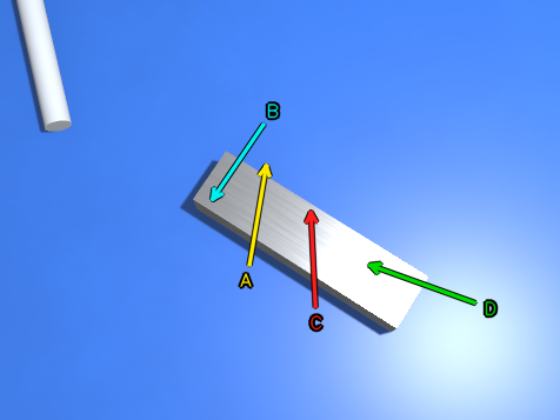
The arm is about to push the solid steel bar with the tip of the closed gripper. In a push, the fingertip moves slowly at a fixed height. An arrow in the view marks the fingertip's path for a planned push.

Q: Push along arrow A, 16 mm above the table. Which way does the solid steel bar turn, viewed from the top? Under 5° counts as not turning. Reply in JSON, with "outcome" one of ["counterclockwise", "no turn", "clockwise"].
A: {"outcome": "clockwise"}
